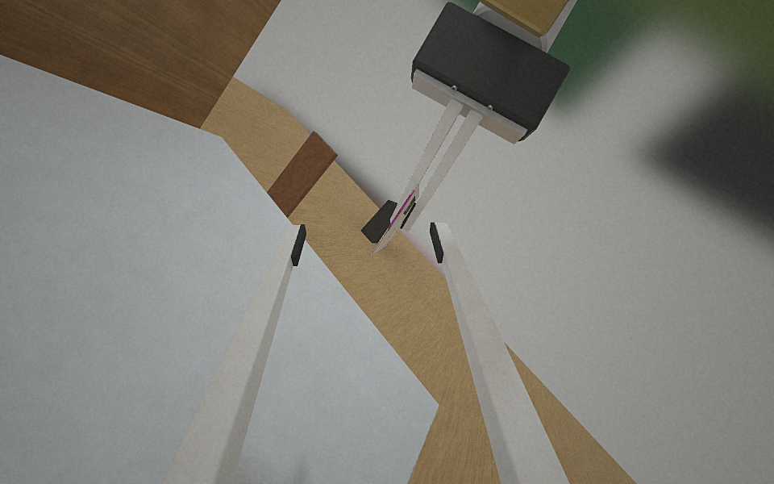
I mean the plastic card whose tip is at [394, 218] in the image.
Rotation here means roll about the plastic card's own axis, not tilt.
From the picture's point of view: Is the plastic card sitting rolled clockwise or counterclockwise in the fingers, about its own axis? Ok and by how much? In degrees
clockwise, 4°

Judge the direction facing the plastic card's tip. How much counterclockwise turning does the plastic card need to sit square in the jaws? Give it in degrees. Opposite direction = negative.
4

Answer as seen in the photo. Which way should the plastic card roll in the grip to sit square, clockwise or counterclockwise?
counterclockwise

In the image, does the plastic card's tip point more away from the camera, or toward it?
toward
